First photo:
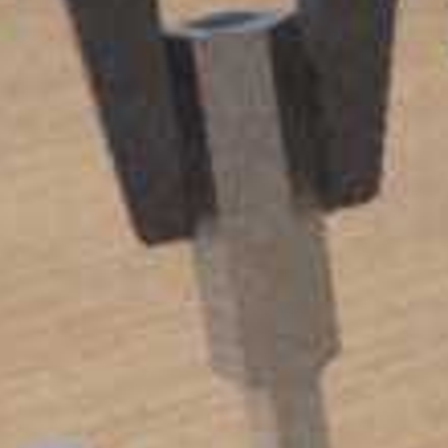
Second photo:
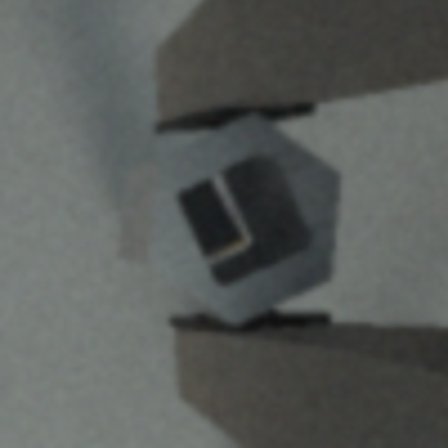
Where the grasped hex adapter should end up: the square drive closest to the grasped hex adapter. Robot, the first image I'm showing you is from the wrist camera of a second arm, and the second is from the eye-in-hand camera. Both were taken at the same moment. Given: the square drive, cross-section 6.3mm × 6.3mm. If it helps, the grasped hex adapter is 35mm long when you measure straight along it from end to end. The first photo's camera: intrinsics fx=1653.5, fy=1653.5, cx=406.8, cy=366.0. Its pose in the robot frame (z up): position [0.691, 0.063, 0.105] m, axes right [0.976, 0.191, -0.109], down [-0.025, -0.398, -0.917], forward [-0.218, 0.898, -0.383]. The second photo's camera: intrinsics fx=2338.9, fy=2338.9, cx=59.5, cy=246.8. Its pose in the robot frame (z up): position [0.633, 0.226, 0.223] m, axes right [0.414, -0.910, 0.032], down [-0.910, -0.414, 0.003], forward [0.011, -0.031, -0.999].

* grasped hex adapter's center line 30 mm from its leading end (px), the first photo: [234, 74]
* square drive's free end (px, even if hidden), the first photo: [277, 366]

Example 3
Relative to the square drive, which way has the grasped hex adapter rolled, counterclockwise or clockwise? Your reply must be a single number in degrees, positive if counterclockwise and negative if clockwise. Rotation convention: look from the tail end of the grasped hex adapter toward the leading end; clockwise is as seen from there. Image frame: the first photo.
0
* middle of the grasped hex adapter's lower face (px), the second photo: [195, 223]
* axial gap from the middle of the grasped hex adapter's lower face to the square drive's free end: 0.2 mm
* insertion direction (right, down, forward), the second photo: [-0.03, 0.00, 1.00]

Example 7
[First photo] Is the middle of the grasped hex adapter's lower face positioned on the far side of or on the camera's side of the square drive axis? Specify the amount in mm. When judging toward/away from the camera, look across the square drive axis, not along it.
0.0 mm

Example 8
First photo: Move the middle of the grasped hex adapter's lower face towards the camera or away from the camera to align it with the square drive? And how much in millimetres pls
0.0 mm
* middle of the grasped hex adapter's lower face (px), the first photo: [277, 364]
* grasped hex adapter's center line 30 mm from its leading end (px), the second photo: [236, 219]
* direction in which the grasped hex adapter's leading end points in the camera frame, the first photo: [0.11, 0.92, 0.38]
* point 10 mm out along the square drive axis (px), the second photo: [207, 222]
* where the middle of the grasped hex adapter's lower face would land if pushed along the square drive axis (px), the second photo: [195, 223]
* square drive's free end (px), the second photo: [195, 223]
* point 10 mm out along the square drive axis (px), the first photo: [263, 274]
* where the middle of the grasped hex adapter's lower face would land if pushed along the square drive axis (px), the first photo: [277, 366]
